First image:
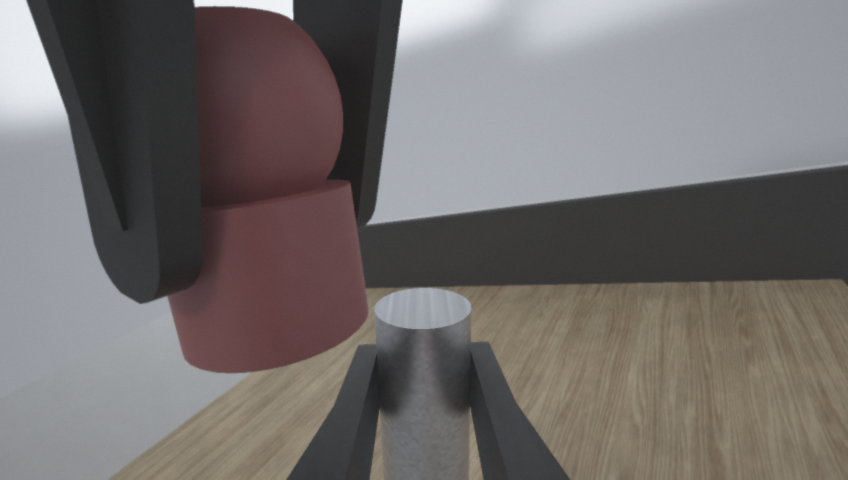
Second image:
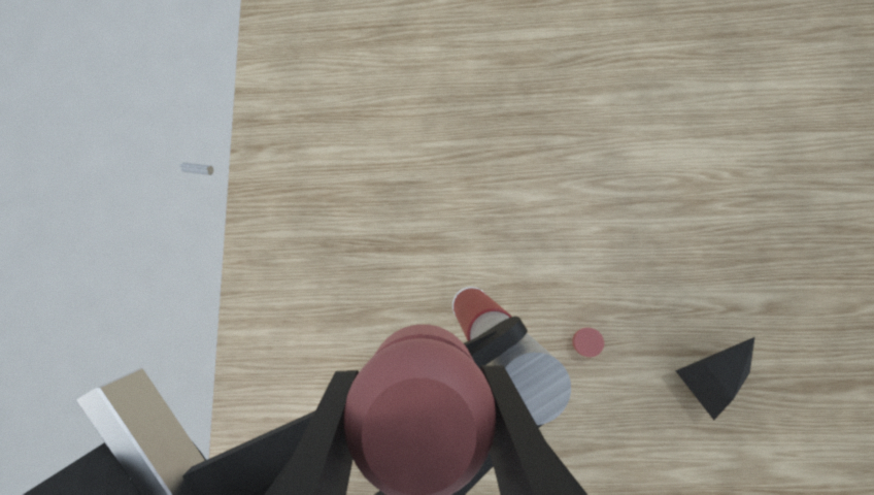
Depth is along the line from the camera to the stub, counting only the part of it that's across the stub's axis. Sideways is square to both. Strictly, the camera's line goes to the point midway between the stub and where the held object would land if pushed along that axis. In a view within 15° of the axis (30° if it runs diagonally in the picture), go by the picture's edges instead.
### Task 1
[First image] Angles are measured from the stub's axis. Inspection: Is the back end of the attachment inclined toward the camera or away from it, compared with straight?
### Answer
The back end is inclined 2° away from the camera.
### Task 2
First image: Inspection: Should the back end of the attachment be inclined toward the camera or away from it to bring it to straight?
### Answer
The back end should be inclined 2° toward the camera.
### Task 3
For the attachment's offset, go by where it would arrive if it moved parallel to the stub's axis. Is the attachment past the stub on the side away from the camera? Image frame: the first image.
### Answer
No
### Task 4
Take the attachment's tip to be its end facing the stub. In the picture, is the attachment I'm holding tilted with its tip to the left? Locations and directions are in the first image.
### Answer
No
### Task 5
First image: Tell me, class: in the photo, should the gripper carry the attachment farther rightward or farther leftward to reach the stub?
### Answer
It should carry it farther rightward.
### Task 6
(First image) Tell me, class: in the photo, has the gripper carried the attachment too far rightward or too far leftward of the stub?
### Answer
It has carried it too far leftward.
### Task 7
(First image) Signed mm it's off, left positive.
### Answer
23.4 mm
